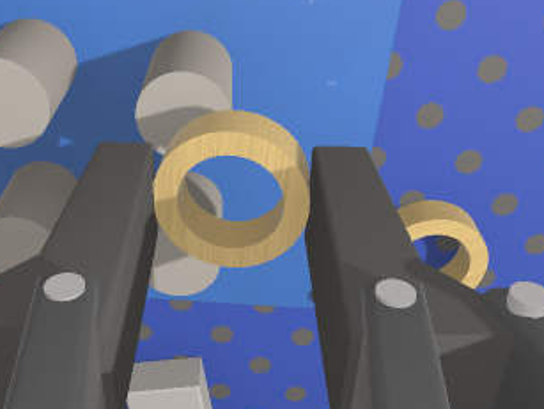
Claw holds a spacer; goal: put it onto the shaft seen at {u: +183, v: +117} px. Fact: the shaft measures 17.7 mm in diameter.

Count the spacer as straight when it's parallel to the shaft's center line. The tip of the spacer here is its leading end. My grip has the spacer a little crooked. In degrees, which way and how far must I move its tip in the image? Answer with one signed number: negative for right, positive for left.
5°
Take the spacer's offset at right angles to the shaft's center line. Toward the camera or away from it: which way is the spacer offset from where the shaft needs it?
Away
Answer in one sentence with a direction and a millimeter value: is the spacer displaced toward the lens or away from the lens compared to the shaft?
It is displaced 7.8 mm away from the lens.
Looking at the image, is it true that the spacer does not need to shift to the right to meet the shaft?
Yes
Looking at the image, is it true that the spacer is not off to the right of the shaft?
No
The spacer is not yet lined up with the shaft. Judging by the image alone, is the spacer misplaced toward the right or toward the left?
Toward the right
